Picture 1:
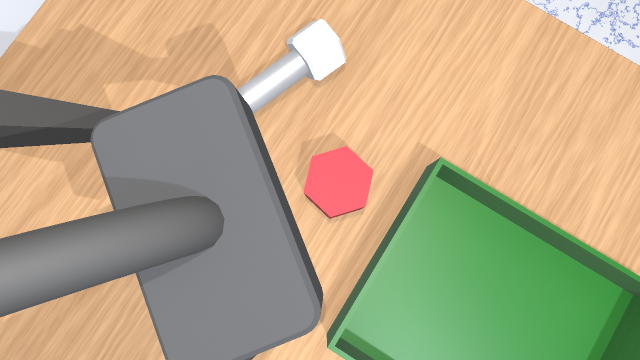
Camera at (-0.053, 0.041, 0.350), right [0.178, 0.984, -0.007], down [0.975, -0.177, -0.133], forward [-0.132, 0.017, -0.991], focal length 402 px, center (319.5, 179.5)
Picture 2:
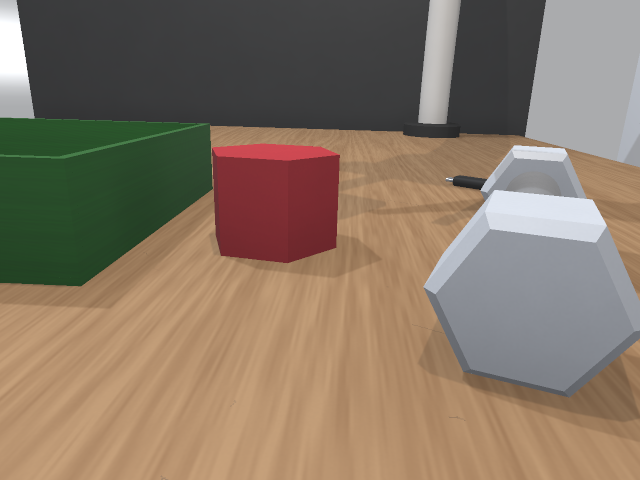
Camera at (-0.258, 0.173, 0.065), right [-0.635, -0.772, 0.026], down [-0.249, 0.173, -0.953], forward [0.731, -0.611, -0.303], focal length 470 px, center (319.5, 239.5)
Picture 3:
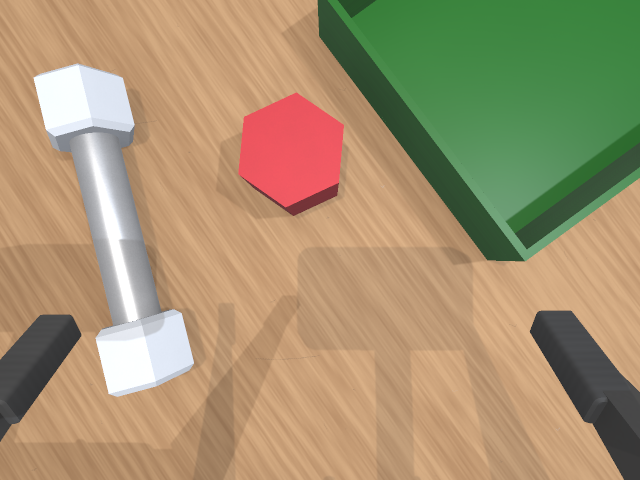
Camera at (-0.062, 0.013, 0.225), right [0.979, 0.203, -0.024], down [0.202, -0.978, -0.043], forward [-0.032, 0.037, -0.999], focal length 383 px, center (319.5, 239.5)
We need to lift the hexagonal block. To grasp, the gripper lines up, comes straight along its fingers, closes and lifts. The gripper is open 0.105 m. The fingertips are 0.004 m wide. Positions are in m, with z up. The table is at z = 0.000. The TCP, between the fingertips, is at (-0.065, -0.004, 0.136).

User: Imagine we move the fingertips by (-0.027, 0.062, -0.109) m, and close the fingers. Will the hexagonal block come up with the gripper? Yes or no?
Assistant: Yes

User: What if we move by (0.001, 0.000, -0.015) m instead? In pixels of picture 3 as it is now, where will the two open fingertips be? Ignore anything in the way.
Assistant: (116, 315) and (505, 312)

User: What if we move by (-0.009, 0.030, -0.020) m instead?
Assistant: (115, 203) and (481, 197)

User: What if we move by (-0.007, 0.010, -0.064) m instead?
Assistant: (172, 268) and (433, 266)

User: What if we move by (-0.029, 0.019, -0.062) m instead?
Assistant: (120, 235) and (384, 231)

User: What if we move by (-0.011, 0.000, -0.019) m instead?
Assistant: (86, 305) and (458, 301)

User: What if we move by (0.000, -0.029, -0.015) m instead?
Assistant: (91, 420) and (481, 419)

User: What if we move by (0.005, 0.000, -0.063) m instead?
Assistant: (193, 298) and (458, 296)
